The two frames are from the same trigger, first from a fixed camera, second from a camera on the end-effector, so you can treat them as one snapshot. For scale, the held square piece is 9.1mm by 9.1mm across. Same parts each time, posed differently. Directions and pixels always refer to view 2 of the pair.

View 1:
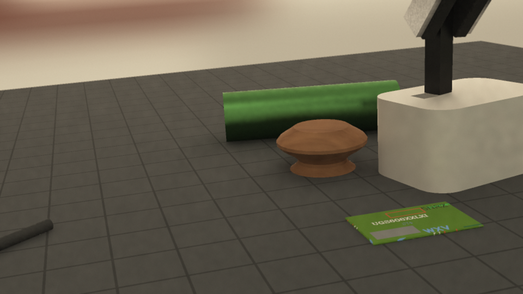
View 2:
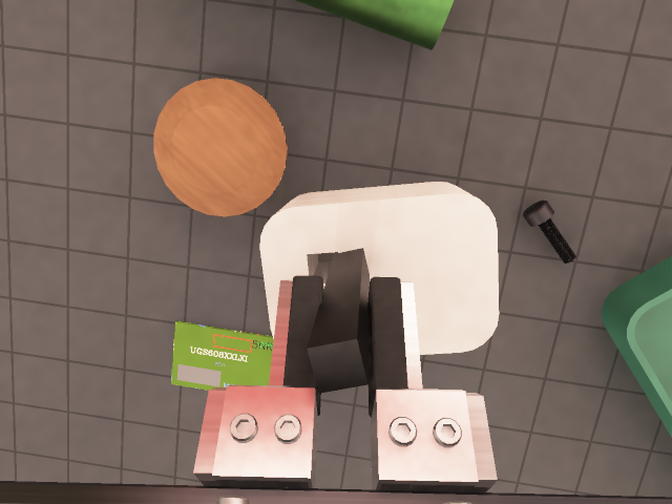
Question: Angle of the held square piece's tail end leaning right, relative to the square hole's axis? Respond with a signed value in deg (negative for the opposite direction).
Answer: -0.2
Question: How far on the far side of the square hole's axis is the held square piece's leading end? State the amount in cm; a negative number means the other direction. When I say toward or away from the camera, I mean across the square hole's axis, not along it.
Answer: -0.3
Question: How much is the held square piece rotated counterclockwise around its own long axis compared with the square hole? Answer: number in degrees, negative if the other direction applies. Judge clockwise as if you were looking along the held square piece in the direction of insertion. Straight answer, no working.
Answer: 8.0
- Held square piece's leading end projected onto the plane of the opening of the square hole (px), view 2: [352, 264]
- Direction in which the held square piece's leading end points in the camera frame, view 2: [0.07, -0.26, 0.96]

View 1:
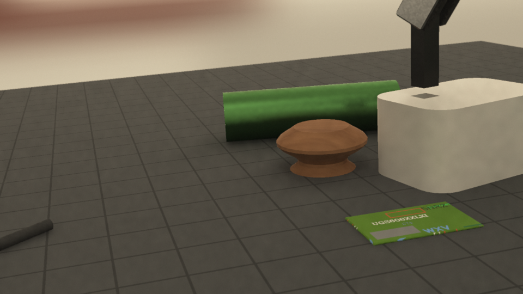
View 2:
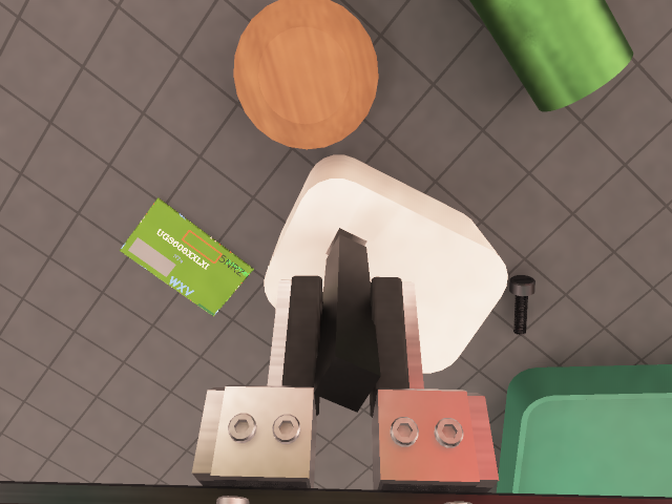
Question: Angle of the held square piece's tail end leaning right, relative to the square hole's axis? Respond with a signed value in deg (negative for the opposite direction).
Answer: 0.1
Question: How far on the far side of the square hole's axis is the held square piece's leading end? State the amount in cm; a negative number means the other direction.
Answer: 0.0
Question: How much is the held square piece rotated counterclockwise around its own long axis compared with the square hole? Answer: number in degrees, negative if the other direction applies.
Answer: 0.0
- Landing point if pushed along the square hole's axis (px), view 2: [346, 247]
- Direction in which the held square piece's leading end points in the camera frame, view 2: [0.02, -0.37, 0.93]
